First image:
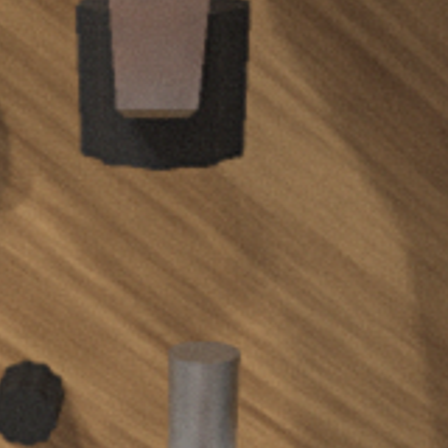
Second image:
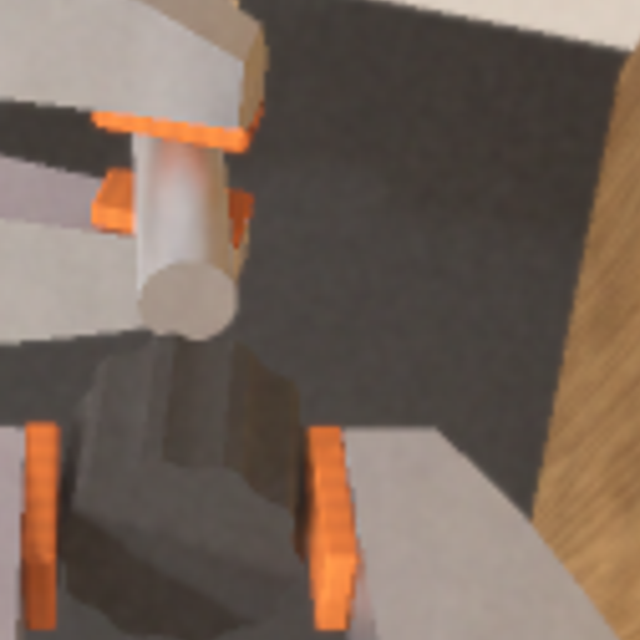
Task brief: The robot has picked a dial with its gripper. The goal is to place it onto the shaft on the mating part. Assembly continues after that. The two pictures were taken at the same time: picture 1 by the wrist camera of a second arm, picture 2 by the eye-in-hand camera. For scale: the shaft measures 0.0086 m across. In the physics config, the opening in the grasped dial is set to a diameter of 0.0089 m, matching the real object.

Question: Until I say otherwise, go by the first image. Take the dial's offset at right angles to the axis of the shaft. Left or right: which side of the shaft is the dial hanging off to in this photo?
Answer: left
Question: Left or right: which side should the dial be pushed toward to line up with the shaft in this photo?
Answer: right
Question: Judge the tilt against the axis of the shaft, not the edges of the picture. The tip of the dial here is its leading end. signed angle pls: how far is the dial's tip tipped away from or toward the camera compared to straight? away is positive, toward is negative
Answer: +6°
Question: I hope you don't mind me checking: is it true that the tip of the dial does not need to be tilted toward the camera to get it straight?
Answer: No
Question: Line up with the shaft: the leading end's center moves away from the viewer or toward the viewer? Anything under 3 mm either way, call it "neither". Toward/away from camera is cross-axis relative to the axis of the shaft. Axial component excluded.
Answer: neither
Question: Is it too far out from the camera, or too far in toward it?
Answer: Too far in toward the camera, 1.1 mm.
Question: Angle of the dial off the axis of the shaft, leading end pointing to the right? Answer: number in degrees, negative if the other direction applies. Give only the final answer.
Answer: 0
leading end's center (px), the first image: [162, 148]
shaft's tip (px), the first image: [204, 351]
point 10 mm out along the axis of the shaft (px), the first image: [206, 267]
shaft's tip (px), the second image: [187, 302]
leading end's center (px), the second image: [190, 427]
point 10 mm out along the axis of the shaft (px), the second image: [192, 374]
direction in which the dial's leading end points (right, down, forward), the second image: [0.10, -0.68, 0.73]
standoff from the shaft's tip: 22.9 mm
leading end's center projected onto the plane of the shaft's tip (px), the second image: [180, 252]
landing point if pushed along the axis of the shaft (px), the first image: [161, 354]
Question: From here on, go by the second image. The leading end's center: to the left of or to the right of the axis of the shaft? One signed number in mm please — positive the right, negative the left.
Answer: -0.4
